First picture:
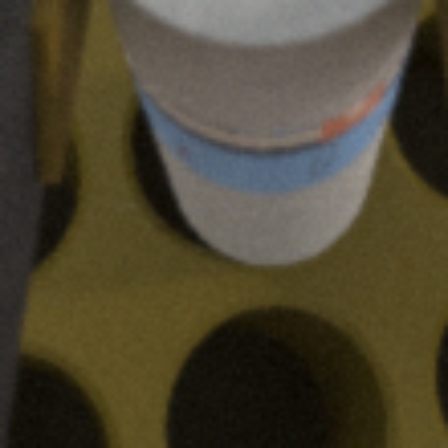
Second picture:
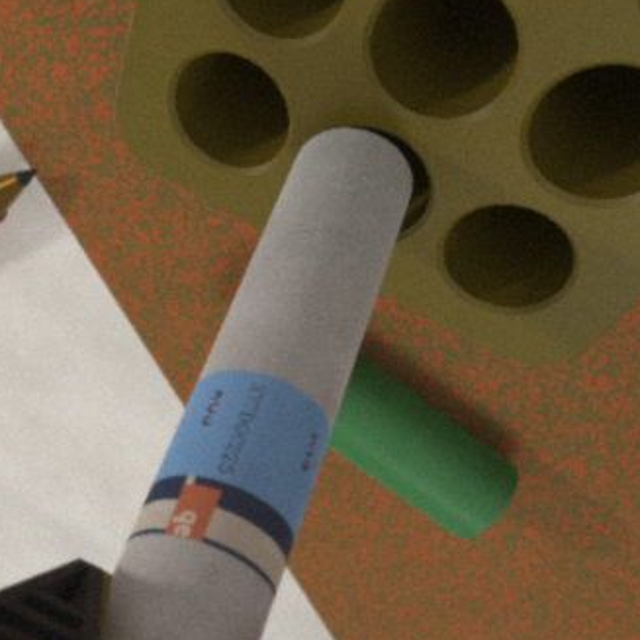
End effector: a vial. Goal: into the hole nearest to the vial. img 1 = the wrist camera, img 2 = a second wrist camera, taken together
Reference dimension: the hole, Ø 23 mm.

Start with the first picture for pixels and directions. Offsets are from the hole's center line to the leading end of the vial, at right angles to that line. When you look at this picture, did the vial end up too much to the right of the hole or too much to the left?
right
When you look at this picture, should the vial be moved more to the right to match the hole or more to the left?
left
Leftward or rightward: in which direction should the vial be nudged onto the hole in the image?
Leftward
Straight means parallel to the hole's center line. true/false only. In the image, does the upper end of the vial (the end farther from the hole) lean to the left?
true
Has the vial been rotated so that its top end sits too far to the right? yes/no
no
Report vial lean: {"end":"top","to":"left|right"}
{"end":"top","to":"left"}
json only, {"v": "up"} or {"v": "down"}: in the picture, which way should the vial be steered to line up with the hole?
{"v": "up"}
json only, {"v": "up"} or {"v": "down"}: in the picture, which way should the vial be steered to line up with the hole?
{"v": "up"}
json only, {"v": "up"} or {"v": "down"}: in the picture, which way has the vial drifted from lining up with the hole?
{"v": "down"}
